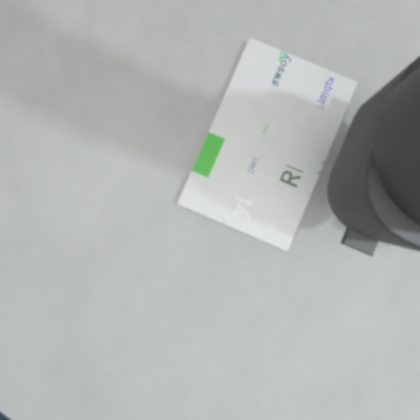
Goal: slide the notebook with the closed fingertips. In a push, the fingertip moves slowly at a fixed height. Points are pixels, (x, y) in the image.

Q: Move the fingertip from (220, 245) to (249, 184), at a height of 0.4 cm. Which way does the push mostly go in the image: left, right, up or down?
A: up

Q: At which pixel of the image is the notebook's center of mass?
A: (267, 143)

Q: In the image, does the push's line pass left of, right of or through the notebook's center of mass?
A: Through it

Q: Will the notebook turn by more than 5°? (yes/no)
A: no
